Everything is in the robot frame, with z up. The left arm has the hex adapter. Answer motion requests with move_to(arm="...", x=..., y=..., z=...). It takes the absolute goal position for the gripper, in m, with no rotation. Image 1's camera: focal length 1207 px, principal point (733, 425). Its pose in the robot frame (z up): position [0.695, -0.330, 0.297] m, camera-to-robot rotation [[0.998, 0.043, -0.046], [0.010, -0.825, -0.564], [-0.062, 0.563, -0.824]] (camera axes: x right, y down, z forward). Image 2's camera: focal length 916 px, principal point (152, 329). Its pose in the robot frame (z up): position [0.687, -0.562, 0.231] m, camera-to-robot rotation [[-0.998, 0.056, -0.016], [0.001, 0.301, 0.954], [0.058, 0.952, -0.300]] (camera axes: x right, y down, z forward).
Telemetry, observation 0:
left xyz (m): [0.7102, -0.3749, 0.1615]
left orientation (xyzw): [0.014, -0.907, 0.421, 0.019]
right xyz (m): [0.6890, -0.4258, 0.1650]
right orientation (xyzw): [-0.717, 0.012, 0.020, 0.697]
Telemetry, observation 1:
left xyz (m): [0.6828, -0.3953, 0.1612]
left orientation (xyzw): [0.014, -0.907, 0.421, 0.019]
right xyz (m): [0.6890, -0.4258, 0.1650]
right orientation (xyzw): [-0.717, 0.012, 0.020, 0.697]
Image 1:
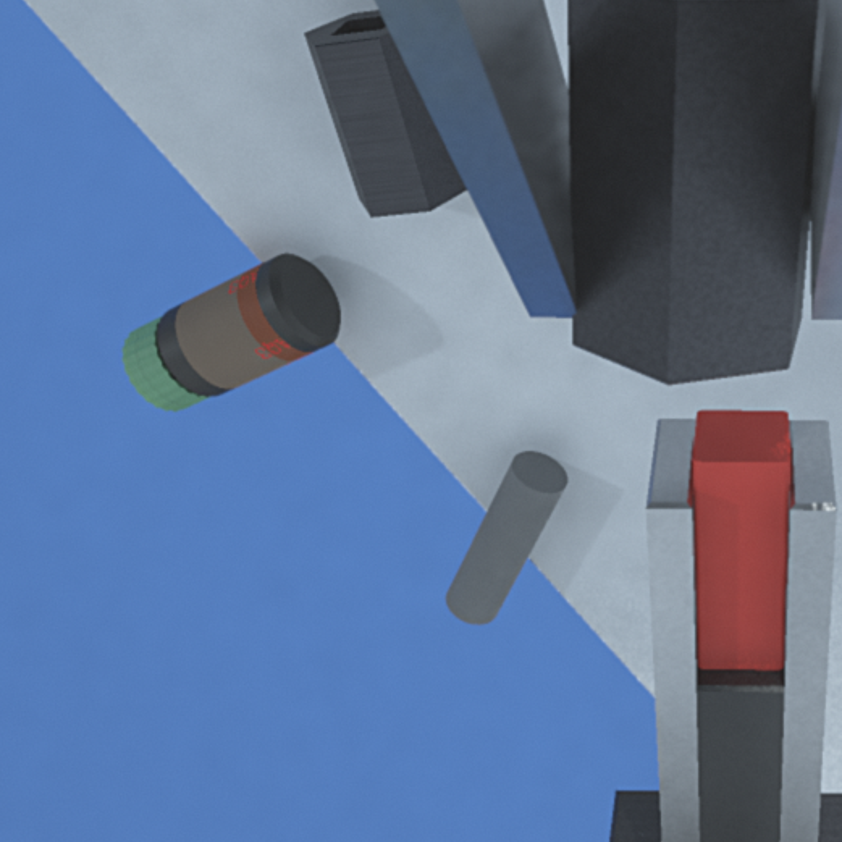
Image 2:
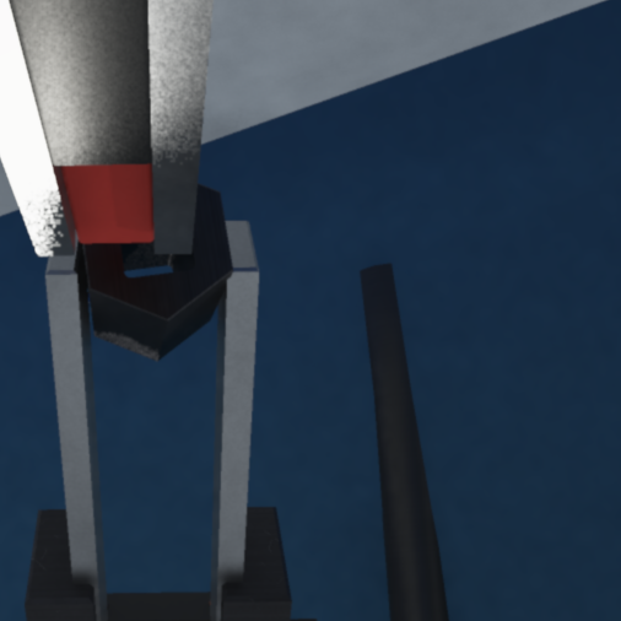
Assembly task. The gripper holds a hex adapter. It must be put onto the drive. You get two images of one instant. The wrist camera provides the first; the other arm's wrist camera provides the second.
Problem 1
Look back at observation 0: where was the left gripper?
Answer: [0.7102, -0.3749, 0.1615]
